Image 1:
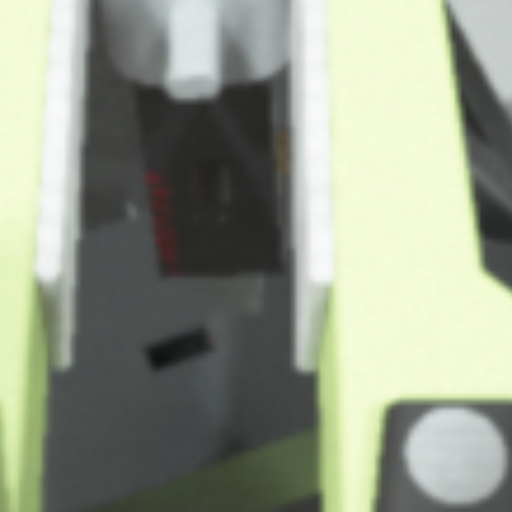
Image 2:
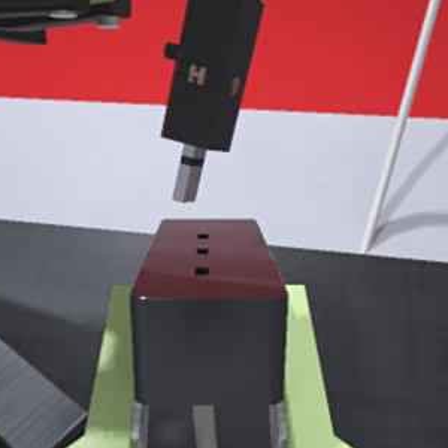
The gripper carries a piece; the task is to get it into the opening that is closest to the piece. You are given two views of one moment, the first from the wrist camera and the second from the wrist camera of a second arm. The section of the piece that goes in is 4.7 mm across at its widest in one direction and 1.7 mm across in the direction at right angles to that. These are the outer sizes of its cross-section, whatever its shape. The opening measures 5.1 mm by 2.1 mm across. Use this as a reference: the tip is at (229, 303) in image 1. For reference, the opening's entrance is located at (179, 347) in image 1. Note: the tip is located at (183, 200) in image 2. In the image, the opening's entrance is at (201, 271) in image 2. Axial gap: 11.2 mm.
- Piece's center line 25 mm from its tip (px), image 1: (205, 68)
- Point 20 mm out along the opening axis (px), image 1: (180, 233)
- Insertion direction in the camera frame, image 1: [-0.01, 0.55, 0.84]
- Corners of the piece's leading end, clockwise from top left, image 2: (171, 199), (184, 198), (195, 201), (182, 203)
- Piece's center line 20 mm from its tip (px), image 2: (216, 54)
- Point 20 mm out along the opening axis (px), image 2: (201, 136)
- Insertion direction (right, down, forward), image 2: [0.00, 0.94, 0.35]
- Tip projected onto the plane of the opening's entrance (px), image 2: (184, 275)
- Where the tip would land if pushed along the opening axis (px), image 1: (225, 363)

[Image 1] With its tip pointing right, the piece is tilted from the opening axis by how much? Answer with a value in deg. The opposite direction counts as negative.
5.2

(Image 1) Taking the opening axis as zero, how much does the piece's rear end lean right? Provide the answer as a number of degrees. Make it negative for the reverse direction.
-5.2

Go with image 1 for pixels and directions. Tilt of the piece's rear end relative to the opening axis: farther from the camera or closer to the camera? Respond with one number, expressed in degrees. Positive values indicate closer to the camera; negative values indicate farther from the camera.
-12.4

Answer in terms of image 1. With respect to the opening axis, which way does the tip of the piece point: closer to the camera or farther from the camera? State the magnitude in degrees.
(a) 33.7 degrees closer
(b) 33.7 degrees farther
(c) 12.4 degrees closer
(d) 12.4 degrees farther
c

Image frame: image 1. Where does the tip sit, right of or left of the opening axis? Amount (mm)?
Right, 3.7 mm

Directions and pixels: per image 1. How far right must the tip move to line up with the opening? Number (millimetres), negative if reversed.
-3.7

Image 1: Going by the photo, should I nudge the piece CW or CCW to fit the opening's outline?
Nudge it 21.4° CCW.

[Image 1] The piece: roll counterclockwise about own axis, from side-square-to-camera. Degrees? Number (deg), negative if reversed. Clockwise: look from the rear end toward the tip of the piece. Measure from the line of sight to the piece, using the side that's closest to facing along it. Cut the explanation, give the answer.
-5.0

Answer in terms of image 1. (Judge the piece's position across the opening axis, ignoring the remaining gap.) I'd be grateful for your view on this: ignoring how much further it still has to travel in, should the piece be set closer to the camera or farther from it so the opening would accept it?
farther

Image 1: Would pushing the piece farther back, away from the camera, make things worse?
No
